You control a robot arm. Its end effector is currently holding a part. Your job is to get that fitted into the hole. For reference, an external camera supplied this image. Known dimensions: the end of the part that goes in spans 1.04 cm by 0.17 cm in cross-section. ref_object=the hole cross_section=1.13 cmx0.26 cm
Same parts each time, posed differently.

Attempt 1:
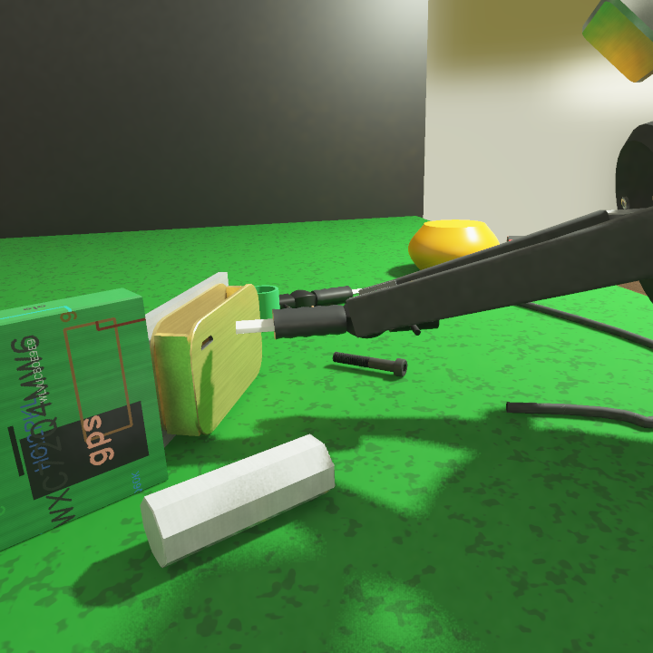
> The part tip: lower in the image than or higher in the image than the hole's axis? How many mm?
6 mm higher
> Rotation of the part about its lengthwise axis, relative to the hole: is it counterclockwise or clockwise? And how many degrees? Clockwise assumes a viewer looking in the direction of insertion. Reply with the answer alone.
6 degrees counterclockwise
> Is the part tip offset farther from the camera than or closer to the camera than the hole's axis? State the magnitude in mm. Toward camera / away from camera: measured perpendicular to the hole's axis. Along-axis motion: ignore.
4 mm farther
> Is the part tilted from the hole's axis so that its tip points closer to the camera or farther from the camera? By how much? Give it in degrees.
19 degrees closer
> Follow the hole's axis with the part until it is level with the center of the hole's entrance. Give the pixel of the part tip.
(211, 326)
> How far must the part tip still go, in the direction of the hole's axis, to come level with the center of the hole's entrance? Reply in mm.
10 mm

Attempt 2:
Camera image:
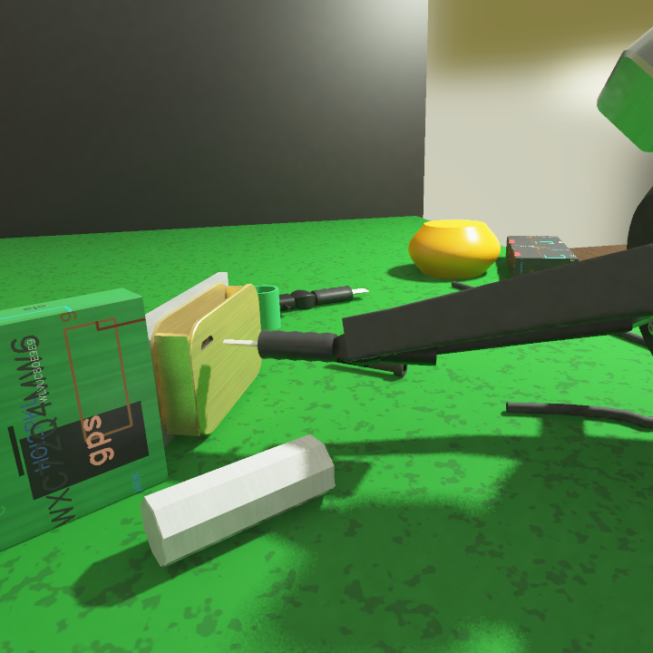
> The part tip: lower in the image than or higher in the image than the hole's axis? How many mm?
0 mm
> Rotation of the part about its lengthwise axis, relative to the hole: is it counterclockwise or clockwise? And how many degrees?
26 degrees clockwise
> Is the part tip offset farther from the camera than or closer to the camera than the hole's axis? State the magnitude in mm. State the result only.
3 mm farther
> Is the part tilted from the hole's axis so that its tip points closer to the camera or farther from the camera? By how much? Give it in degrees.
1 degree closer
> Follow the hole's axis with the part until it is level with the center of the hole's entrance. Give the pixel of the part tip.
(209, 341)
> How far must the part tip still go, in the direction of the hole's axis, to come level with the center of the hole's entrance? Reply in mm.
7 mm

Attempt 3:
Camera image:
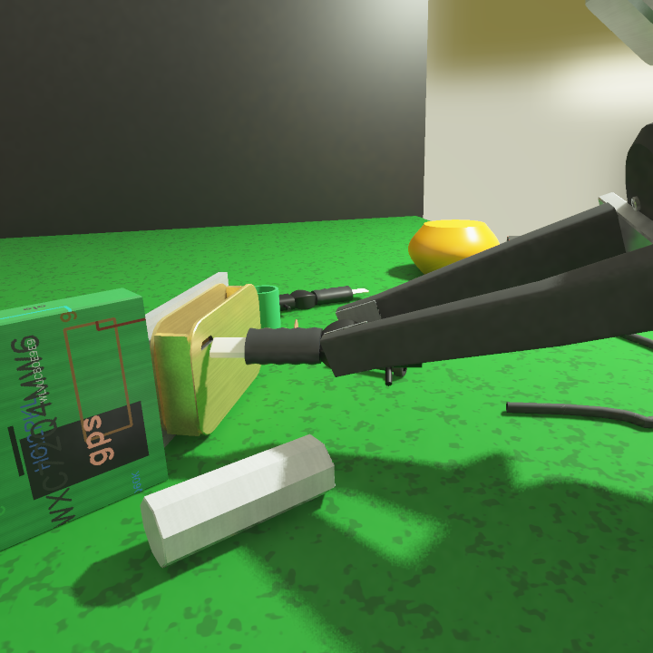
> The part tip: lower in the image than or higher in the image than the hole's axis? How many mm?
2 mm lower
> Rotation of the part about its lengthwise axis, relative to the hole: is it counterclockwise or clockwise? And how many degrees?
28 degrees counterclockwise
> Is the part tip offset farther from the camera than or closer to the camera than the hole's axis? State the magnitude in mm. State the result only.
1 mm farther
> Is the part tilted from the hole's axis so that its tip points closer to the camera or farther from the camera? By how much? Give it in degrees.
3 degrees closer
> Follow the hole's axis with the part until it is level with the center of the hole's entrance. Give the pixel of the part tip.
(207, 346)
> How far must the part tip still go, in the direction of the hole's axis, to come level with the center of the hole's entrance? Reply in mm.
2 mm

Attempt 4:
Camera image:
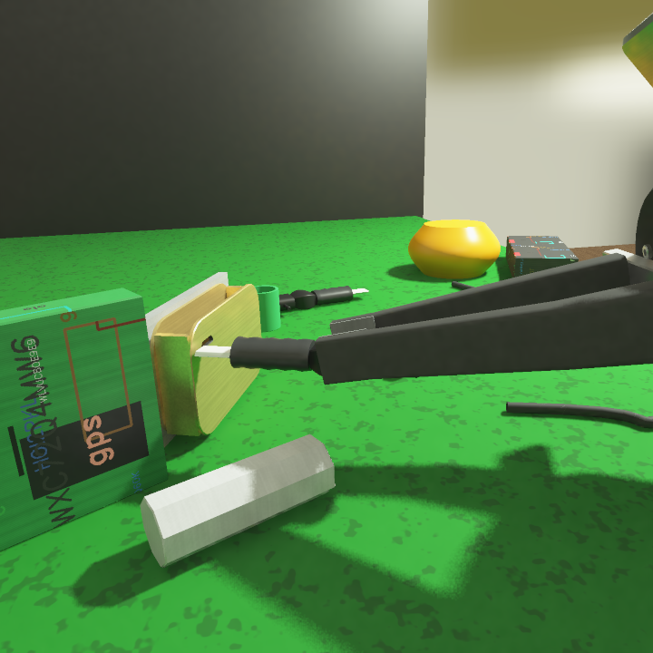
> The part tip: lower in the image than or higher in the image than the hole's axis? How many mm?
3 mm lower
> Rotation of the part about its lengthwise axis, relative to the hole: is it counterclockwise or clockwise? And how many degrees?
5 degrees clockwise
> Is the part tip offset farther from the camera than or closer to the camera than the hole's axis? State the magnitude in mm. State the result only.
9 mm closer
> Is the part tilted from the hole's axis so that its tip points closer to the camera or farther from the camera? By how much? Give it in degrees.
0 degrees
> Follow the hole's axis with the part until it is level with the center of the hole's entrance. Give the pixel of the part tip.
(196, 350)
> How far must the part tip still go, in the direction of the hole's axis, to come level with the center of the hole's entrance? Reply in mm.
1 mm

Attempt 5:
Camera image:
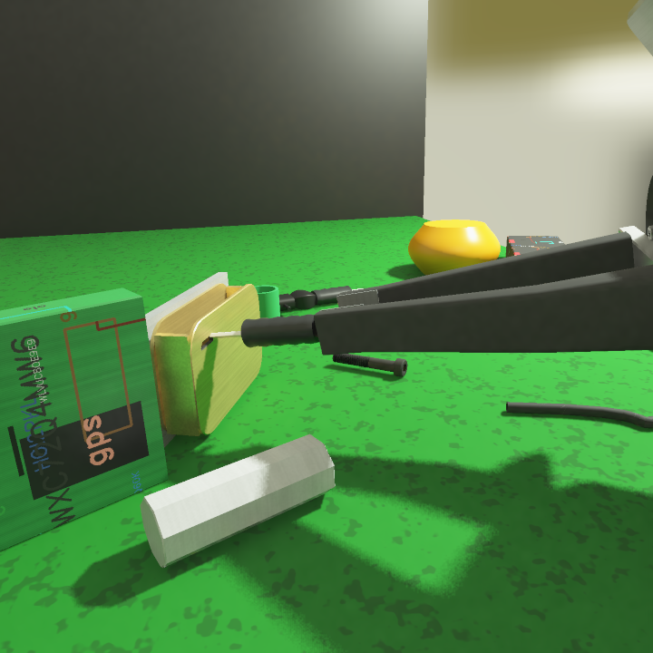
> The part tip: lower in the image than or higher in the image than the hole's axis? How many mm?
3 mm higher
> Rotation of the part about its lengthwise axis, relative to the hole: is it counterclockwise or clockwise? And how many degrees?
22 degrees clockwise
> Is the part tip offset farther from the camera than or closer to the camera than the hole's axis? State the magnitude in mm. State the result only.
7 mm farther
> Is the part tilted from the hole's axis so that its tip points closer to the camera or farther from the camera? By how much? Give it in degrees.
4 degrees farther
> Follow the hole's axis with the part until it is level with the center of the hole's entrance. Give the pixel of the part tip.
(213, 335)
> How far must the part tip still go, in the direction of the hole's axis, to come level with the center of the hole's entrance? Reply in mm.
1 mm

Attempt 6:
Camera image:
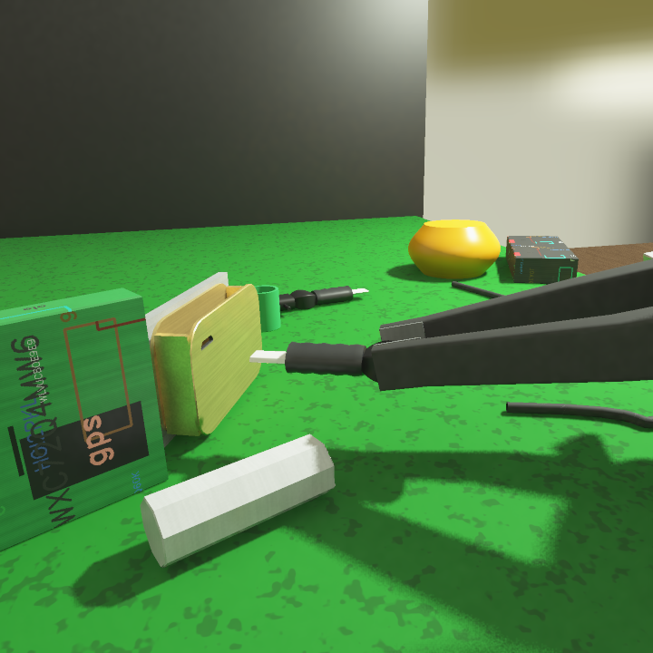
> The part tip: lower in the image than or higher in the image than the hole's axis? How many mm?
5 mm lower
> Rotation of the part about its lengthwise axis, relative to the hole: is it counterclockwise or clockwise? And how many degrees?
2 degrees clockwise
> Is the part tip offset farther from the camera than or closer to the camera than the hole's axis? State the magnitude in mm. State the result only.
2 mm farther
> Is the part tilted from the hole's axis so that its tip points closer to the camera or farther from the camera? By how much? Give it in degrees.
0 degrees
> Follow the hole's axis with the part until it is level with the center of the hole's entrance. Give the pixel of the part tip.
(208, 353)
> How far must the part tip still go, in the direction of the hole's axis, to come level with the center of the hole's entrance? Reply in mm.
19 mm

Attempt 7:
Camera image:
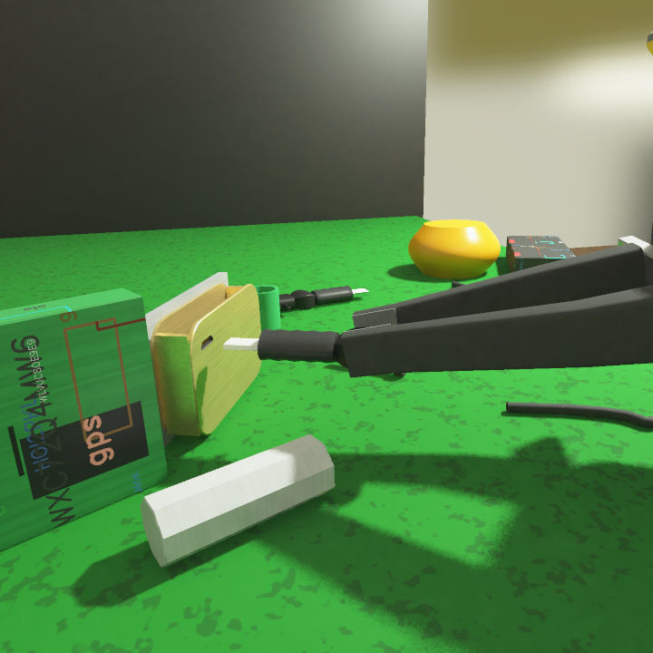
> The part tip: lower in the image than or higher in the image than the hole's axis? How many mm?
0 mm
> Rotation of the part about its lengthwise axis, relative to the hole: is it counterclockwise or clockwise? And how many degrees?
0 degrees
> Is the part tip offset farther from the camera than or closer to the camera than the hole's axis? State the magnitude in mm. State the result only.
0 mm
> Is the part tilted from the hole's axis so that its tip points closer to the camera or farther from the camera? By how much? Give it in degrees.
0 degrees
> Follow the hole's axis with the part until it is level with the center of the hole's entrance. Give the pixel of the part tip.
(207, 342)
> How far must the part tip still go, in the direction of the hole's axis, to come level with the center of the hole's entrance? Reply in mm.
8 mm

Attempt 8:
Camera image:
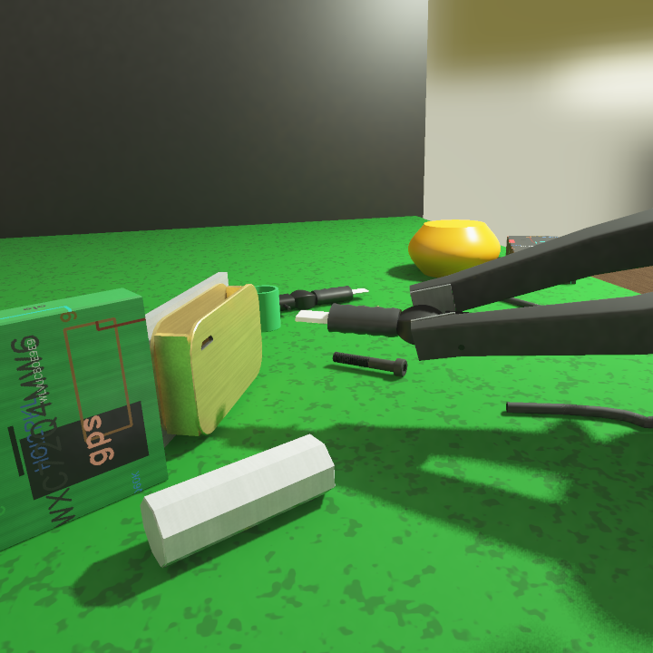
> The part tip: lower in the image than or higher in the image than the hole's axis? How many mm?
13 mm higher
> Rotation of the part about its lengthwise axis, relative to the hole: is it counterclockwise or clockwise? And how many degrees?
5 degrees counterclockwise
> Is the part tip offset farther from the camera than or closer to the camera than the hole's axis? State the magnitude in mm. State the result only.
27 mm farther
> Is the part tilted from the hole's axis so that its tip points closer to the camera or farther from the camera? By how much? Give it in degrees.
3 degrees farther
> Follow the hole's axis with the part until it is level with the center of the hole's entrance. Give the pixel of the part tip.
(232, 313)
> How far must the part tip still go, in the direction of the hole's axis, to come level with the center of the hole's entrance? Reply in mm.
30 mm
